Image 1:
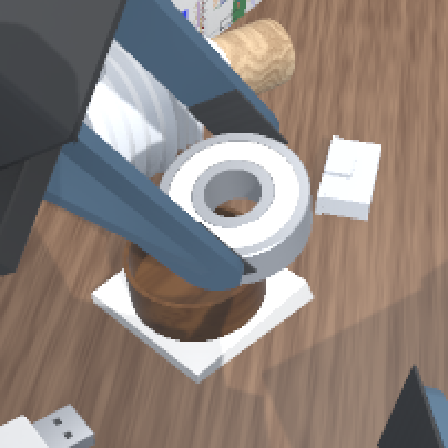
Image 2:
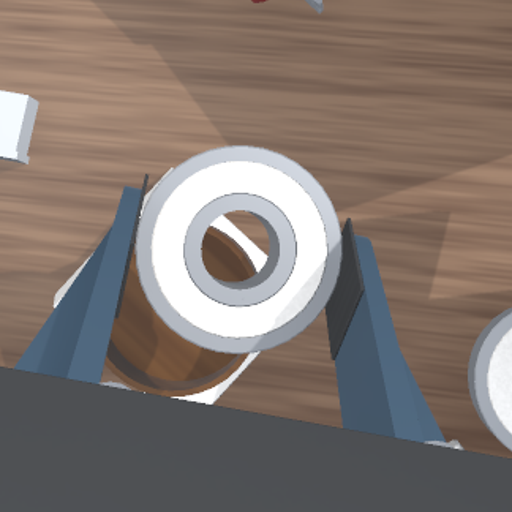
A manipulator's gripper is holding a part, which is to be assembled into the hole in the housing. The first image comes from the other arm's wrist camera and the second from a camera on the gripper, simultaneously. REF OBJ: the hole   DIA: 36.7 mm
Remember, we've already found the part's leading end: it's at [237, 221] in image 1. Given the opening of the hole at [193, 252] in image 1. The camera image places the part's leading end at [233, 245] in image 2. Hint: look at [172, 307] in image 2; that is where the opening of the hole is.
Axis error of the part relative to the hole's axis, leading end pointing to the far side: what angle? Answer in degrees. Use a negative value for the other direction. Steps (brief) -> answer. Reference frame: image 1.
If it were straight, the part would be seen about 44° from end-on
It's seen about 35° from end-on
Its rear end leans 44 - 35 = 9° to the near side, so its leading end points to the far side
Answer: 9
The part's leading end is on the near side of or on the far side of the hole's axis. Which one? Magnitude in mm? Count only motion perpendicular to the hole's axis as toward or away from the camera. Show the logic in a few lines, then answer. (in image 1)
Leading end at [237, 221], hole at [193, 252]
Gap along the axis ≈ 27.4 mm
Pushed straight in, it lands at [243, 293]
Its miss has a component of 45.9 px to the near side
Scale that way ≈ 2.77 px/mm
Offset = 45.9 / 2.77 = 16.6 mm
Answer: near side, 16.6 mm
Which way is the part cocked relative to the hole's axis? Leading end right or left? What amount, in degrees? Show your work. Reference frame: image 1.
Leading end at [237, 221]
10 mm back along its center line: [233, 196]
If it were straight, that would be at [235, 191]
The difference has a component of 2.7 px left
At about 4.26 px/mm, that's 2.7 / 4.26 = 0.6 mm
Its rear end leans asin(0.6 / 10) = 3° that way, so its leading end points right
Answer: right, 3°
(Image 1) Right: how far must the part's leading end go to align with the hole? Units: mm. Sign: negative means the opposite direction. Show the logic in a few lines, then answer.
Leading end at [237, 221], hole at [193, 252]
Gap along the axis ≈ 27.4 mm
Pushed straight in, it lands at [243, 293]
Its miss has a component of 45.6 px right
Scale that way ≈ 3.69 px/mm
Offset = 45.6 / 3.69 = 12.4 mm
Answer: -12.4
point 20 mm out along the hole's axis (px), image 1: [186, 201]
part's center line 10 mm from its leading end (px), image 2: [239, 249]
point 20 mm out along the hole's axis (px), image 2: [159, 317]
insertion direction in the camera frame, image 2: [0.04, 0.03, 1.00]
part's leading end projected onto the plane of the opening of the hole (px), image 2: [240, 243]
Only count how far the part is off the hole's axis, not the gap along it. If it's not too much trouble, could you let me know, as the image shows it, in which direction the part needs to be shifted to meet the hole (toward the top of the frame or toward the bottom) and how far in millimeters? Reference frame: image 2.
Toward the bottom of the frame, 14.2 mm
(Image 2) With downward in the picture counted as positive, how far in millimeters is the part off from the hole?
-14.2 mm
